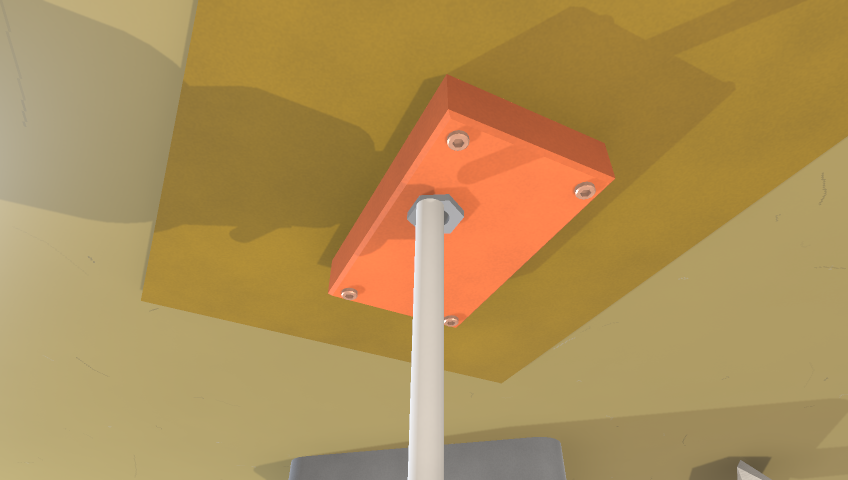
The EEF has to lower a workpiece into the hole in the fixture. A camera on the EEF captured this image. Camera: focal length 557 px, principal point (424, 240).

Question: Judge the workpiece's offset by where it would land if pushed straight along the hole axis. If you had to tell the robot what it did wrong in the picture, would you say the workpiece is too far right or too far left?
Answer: I'd say it's too far left.
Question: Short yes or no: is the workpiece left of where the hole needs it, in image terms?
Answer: Yes
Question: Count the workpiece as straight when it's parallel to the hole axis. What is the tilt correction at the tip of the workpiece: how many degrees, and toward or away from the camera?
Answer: 8° away from the camera
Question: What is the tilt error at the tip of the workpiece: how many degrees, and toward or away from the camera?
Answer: 8° toward the camera
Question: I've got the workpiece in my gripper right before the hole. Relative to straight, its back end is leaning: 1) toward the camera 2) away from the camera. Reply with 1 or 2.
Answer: 2
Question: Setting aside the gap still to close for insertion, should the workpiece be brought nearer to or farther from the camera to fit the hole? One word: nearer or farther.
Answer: farther
